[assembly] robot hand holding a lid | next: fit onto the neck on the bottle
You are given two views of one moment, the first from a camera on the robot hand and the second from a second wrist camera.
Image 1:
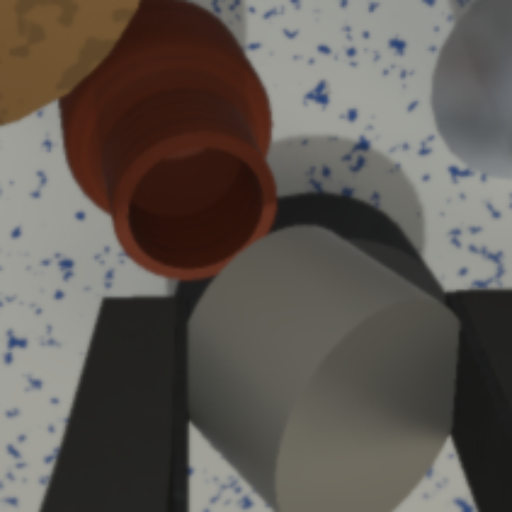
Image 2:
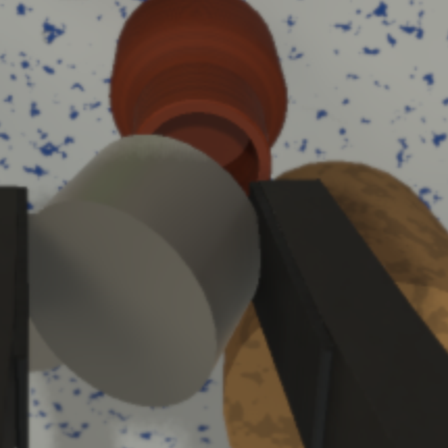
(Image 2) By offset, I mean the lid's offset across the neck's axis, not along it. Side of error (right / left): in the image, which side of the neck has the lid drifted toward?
Left
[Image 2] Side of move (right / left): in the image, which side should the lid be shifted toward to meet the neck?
Right
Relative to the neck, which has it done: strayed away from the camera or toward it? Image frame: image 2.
toward
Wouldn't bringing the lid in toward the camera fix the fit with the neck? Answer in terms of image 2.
No
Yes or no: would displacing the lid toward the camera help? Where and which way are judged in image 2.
No
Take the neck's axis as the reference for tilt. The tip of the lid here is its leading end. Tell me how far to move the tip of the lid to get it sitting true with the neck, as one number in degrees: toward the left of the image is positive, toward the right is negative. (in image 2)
23°
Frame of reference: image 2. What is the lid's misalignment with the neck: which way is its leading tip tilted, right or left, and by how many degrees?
Right, 23 degrees
